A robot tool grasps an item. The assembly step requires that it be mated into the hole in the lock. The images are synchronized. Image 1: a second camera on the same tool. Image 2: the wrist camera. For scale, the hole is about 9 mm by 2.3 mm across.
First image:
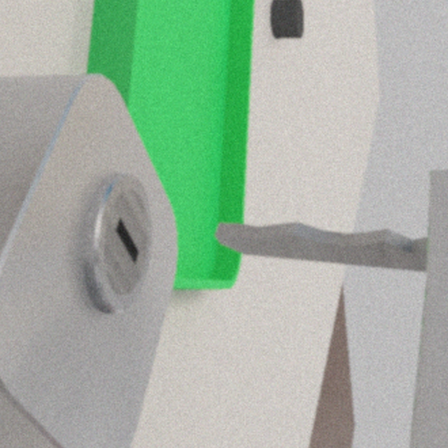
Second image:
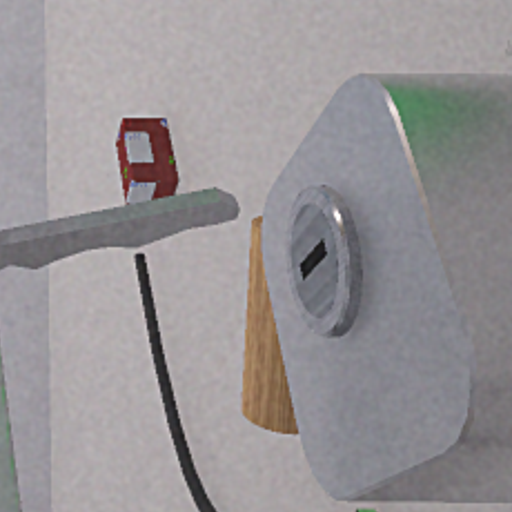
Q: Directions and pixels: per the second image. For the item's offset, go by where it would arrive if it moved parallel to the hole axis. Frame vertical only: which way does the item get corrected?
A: Toward the bottom
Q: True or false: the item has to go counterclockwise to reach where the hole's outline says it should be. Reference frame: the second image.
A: False.
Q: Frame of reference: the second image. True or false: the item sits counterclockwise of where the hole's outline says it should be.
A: True.
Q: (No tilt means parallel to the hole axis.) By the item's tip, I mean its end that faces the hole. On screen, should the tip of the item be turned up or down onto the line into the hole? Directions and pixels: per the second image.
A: down
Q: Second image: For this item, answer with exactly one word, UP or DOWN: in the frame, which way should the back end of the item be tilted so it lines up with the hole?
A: UP
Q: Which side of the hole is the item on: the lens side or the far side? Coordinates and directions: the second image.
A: the lens side
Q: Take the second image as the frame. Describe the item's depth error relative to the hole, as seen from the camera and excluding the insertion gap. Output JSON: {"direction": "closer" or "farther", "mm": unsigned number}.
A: {"direction": "closer", "mm": 3}
